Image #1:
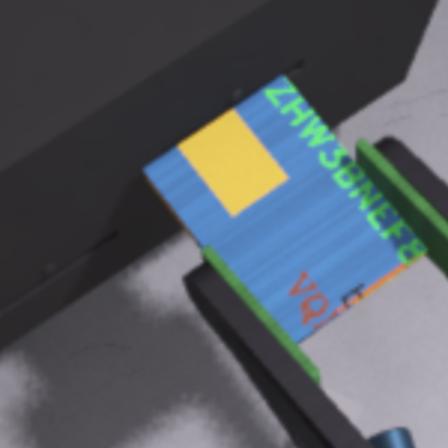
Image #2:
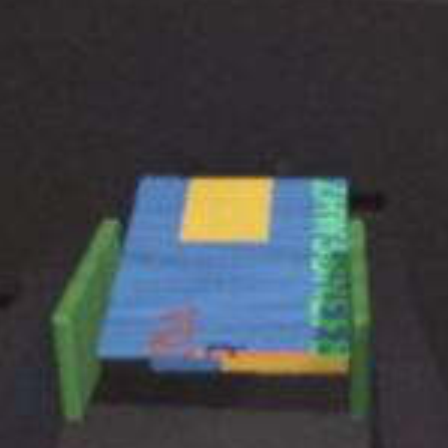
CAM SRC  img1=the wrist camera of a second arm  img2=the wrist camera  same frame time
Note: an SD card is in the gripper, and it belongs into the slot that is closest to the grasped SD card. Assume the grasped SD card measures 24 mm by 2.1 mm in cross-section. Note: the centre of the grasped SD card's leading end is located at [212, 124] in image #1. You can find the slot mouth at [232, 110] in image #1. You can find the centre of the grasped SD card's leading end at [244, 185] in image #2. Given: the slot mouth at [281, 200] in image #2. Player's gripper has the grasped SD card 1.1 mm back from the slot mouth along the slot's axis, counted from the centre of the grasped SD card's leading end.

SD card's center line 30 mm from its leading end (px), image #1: [346, 291]
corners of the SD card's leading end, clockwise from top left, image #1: [142, 168], [282, 74], [281, 81], [142, 174]
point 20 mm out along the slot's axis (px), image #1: [320, 217]
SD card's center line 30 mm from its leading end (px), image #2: [225, 350]
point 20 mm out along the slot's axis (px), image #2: [276, 300]
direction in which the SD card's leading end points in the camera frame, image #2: [0.00, -0.60, 0.80]
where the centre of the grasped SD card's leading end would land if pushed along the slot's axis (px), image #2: [244, 180]
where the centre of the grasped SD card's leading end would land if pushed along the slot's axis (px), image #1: [208, 118]
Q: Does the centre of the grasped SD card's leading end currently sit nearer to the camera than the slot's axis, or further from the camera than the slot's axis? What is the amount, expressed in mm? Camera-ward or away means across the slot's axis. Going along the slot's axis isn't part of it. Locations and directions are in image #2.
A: nearer, 2.3 mm
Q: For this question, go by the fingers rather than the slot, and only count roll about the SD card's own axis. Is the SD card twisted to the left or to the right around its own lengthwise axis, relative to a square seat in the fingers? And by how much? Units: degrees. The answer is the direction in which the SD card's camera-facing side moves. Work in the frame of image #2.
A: right, 1 deg
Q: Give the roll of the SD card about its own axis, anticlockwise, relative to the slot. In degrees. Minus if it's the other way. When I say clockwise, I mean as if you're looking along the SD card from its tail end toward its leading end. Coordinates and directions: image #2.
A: 3
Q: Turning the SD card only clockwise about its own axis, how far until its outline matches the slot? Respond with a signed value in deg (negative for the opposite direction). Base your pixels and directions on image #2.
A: 3
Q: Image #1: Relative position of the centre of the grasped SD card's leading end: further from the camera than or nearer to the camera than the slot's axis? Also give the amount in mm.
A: nearer, 3.9 mm
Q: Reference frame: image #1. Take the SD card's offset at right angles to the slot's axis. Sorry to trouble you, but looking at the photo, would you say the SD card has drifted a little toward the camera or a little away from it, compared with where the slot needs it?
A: toward
